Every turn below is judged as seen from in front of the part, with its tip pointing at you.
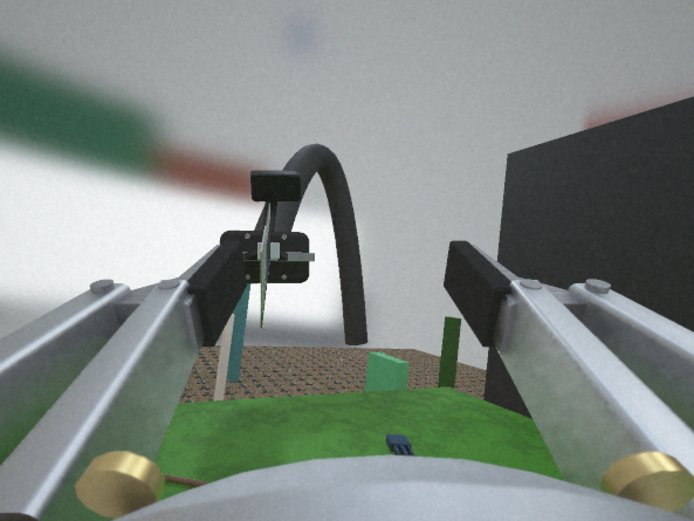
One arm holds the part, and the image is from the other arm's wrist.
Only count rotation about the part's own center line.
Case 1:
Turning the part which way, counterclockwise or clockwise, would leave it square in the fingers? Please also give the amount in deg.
0°
